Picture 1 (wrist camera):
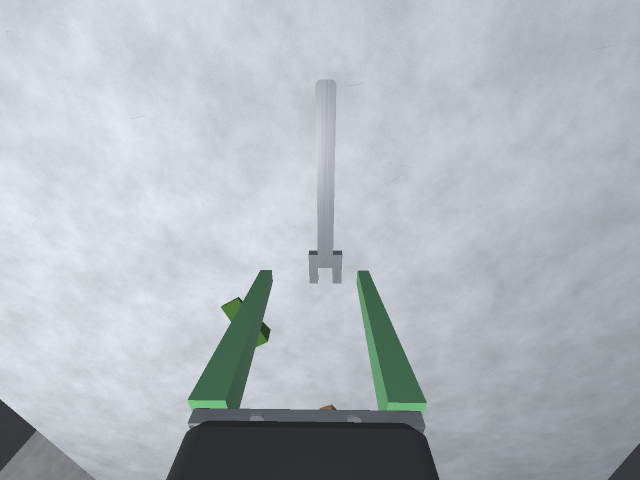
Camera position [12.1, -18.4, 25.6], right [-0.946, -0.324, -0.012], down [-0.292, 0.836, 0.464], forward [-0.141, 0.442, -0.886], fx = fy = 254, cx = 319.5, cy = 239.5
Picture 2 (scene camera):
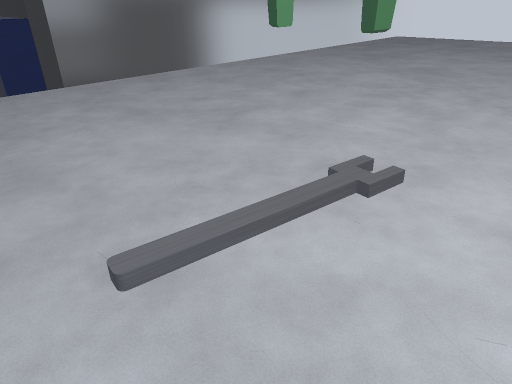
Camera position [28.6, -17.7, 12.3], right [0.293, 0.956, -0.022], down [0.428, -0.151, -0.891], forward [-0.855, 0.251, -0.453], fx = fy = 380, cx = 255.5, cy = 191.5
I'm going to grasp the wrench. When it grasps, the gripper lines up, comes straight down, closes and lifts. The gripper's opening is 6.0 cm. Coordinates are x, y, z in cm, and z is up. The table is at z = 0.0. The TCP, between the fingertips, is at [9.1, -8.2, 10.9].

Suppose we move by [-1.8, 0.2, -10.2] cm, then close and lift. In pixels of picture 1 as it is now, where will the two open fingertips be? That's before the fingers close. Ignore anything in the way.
[305, 225] and [361, 226]

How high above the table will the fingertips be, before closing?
0.7 cm

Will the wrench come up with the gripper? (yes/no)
yes

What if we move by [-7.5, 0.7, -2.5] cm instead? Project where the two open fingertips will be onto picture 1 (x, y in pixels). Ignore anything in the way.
[361, 288] and [432, 289]

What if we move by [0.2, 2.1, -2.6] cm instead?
[268, 276] and [340, 276]

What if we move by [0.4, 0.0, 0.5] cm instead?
[265, 278] and [352, 278]

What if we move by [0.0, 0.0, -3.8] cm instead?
[280, 249] and [351, 249]

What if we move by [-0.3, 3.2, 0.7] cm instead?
[263, 315] and [344, 316]

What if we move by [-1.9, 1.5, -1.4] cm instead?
[293, 285] and [369, 286]

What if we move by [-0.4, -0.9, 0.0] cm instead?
[281, 266] and [367, 267]

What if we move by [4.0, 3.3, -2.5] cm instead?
[221, 275] and [293, 275]
